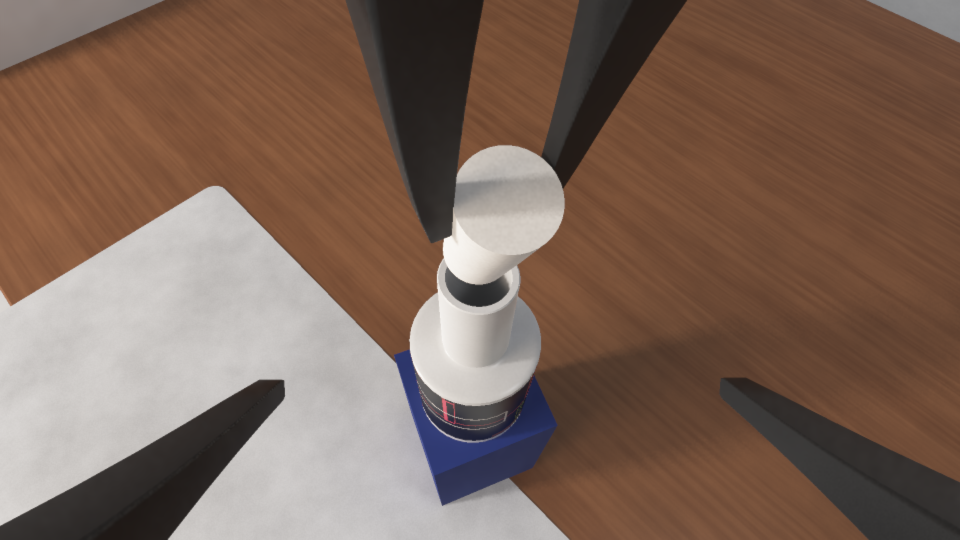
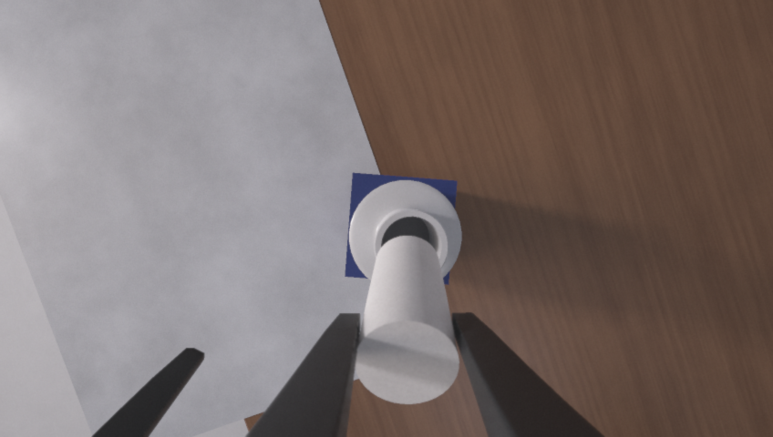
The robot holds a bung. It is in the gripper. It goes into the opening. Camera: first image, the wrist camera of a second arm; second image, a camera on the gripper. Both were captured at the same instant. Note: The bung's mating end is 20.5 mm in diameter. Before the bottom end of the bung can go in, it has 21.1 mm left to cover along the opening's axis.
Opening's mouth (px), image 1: (478, 276)
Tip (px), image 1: (478, 250)
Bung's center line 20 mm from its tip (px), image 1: (489, 230)
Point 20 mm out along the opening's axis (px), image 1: (480, 240)
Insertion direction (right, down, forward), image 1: [-0.03, 0.52, 0.86]
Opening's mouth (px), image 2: (411, 246)
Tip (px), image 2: (407, 264)
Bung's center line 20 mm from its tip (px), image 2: (407, 301)
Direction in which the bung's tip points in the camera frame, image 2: [0.05, -0.39, 0.92]
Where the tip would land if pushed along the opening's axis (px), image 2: (404, 256)
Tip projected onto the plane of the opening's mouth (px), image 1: (476, 287)
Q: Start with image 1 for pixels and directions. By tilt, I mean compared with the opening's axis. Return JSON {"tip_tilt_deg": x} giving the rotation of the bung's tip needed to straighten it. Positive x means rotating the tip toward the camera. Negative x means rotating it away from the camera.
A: {"tip_tilt_deg": 20}
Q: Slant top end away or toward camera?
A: away
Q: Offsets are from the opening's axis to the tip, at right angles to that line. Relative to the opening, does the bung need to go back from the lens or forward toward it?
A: Back from the lens, 4.0 mm.
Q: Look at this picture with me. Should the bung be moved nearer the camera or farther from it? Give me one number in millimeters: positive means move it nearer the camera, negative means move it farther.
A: -4.0 mm
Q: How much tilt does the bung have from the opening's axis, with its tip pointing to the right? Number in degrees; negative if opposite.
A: -7
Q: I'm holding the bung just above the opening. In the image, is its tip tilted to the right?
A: No
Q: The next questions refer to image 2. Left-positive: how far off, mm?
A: 2.4 mm
